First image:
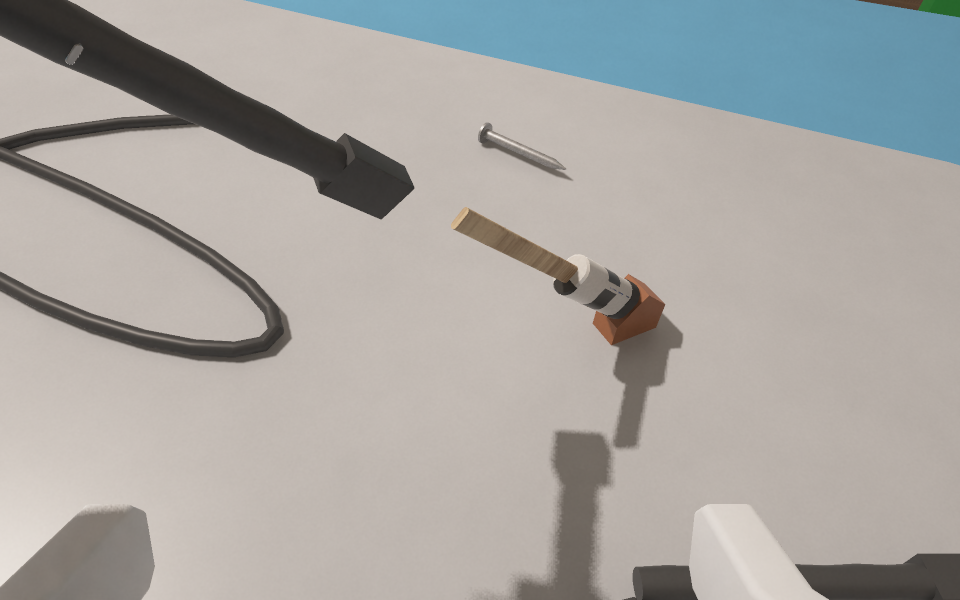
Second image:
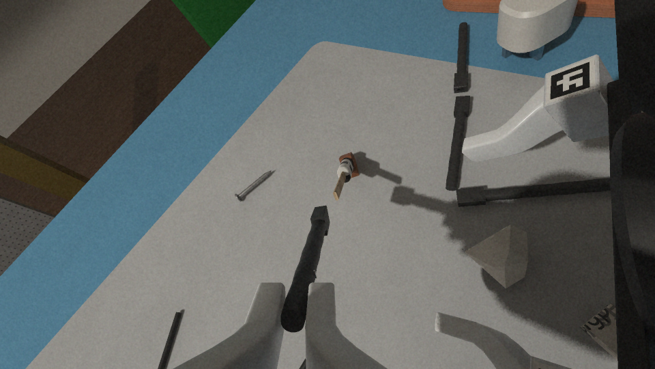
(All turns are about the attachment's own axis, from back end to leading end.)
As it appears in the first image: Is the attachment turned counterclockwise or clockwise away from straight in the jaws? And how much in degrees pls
11 degrees counterclockwise

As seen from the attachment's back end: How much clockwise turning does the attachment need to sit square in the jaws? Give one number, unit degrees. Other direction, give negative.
11
